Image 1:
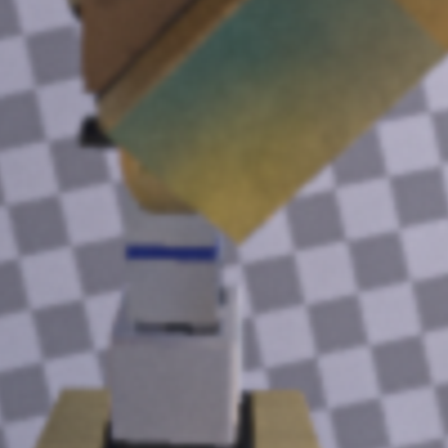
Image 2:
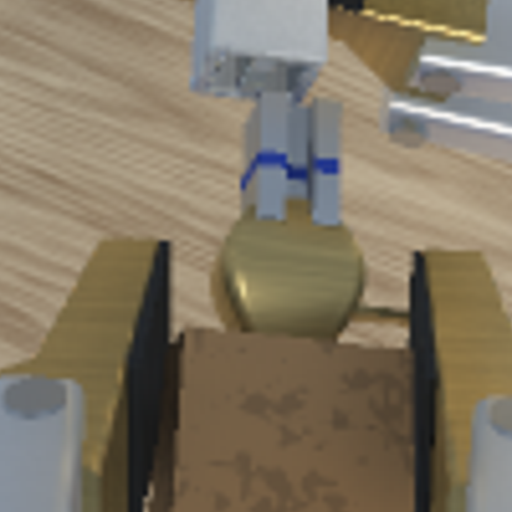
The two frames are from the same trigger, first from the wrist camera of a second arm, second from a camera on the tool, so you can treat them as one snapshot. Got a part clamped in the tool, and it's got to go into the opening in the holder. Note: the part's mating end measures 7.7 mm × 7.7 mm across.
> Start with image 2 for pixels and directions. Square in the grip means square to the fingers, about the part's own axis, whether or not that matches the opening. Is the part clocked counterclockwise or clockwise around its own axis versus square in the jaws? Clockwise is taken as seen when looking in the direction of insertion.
Clockwise
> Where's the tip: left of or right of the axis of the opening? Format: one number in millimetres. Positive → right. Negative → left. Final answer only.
4
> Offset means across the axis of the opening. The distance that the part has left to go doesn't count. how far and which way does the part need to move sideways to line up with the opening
4 mm left
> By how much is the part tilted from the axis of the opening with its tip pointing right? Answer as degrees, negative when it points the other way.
0
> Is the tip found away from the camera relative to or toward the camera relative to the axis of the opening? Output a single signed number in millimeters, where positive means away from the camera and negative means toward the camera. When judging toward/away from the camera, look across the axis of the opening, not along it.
1
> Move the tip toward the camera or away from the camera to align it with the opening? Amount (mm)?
Toward, 1 mm
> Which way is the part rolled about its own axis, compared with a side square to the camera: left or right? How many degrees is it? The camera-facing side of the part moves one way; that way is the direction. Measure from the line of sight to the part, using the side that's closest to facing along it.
Unclear from this view: probably between 7° right and 37° right. I'd look again from closer, or from another side.
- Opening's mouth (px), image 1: (177, 310)
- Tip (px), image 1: (176, 301)
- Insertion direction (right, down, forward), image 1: [-0.01, 0.94, 0.35]
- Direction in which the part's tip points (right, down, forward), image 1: [-0.01, 0.94, 0.35]
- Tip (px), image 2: (292, 109)
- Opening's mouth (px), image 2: (256, 78)
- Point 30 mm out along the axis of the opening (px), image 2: (242, 396)
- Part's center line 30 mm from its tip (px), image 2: (282, 434)
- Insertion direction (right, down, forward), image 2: [0.04, -0.85, 0.53]
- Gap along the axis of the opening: 3 mm
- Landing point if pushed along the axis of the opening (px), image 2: (293, 82)
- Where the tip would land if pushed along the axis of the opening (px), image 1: (176, 330)
